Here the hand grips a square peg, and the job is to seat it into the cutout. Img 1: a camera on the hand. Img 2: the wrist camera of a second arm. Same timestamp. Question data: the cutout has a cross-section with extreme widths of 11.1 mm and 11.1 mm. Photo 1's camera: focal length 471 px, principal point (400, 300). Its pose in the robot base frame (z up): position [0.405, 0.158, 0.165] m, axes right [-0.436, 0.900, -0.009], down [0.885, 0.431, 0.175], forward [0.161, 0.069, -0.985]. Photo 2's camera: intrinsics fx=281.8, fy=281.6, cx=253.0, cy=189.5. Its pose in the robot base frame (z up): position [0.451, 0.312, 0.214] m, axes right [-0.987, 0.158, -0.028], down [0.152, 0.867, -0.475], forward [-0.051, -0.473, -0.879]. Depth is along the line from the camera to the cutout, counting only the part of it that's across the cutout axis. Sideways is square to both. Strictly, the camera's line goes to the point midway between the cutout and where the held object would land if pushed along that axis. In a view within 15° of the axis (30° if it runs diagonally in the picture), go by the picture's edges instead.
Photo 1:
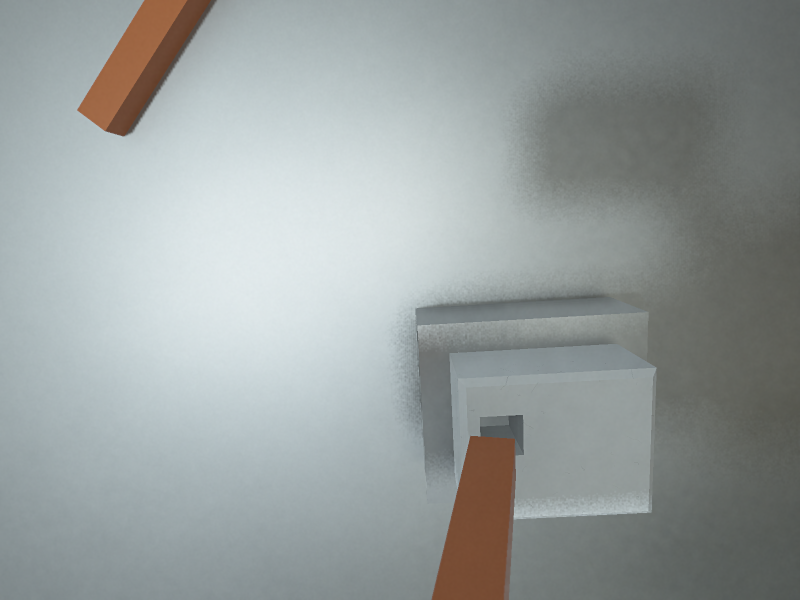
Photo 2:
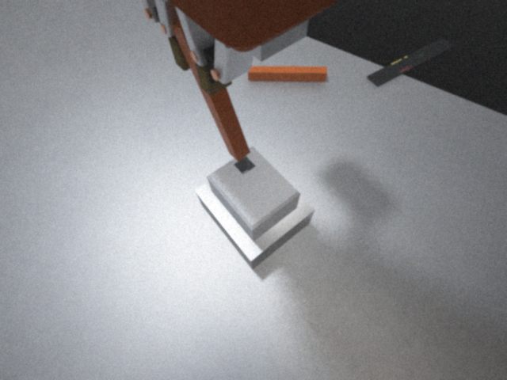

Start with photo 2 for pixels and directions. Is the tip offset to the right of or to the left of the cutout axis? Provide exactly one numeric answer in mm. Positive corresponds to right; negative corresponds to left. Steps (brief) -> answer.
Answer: Tip at (239, 153), cutout at (244, 165)
Gap along the axis ≈ 9.8 mm
Pushed straight in, it lands at (240, 161)
Its miss has a component of 3.3 px left
Scale that way ≈ 1.44 px/mm
Offset = 3.3 / 1.44 = 2.3 mm
So: -2.3
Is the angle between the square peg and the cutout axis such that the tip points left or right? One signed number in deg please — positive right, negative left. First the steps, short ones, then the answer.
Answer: Tip at (239, 153)
30 mm back along its center line: (225, 117)
If it were straight, that would be at (236, 122)
The difference has a component of 10.7 px left
At about 1.73 px/mm, that's 10.7 / 1.73 = 6.2 mm
Its rear end leans asin(6.2 / 30) = 12° that way, so its tip points right
So: 12
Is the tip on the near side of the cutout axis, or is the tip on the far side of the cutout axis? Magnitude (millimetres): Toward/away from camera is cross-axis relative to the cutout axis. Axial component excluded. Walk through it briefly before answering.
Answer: Photo 2: tip at (239, 153), cutout at (244, 165)
Photo 1: tip at (493, 456), cutout at (501, 436)
Let g be the gap along the axis, d the offset away from photo 2's camera, and s the offset to the right in photo 2
s ≈ -2.3 mm
In photo 2 it looks 8.2 mm out along the axis: 0.55 g + 0.83 d + 0.01 s = 8.2
In photo 1 it looks 3.5 mm out along the axis: 0.47 g - 0.7 d - 0.53 s = 3.5
Solving: g = 9.9 mm, d = 3.4 mm
So: far side, 3.4 mm
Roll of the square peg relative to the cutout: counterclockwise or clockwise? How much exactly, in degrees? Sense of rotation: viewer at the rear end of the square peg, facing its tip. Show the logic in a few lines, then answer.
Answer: Across its tip, its midline runs from (233, 157) to (245, 148)
Matched to the cutout, that would run from (233, 157) to (246, 148)
So it's rolled about 1° counterclockwise
So: counterclockwise, 1 degree
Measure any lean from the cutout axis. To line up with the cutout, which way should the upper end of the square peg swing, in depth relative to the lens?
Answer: Toward the lens
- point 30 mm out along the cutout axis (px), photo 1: (533, 507)
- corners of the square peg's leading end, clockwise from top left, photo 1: (470, 435), (515, 438), (515, 477), (472, 473)
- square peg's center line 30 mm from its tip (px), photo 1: (479, 552)
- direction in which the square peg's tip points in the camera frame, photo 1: [0.26, -0.26, 0.93]
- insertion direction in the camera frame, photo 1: [0.01, -0.18, 0.98]
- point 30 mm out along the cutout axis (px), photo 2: (241, 137)
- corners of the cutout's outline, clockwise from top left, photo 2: (233, 164), (246, 156), (255, 166), (243, 174)
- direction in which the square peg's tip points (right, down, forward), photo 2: [0.25, 0.59, 0.77]
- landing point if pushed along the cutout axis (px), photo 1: (486, 437)
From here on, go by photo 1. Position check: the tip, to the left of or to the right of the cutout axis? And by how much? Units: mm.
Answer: left, 3.9 mm
